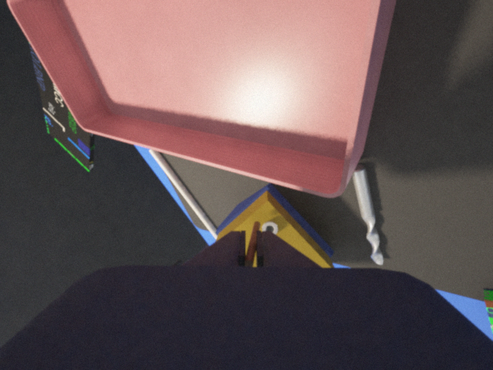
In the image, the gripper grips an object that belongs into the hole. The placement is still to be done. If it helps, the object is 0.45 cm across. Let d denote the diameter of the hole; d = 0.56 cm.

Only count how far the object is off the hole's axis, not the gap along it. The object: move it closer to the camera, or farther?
Farther
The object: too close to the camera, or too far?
Too close
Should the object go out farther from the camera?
Yes
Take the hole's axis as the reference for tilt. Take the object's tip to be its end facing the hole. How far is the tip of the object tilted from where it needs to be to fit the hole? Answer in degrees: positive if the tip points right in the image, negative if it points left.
+4°
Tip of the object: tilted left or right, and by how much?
Right by 4°
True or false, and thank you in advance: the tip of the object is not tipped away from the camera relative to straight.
True
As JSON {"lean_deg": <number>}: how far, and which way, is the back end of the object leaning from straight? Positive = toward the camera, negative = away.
{"lean_deg": -4}
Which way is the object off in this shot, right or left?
It's off to the left.
